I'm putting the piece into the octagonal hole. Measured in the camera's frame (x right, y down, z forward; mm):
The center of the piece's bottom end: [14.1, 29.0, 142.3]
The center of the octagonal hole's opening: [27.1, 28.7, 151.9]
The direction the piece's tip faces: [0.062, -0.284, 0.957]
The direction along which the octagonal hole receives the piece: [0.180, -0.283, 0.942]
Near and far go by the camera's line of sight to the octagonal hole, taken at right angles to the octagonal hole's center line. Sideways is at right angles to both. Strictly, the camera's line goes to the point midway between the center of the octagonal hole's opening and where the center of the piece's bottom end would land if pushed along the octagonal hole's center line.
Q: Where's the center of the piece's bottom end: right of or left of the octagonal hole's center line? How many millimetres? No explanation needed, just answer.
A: left, 11 mm
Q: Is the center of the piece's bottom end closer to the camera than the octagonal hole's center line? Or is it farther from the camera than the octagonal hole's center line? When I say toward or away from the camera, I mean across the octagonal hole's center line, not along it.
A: closer
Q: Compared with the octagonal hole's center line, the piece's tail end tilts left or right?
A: right
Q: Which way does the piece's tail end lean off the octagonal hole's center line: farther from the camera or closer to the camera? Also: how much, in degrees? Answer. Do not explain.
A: closer, 1 degree
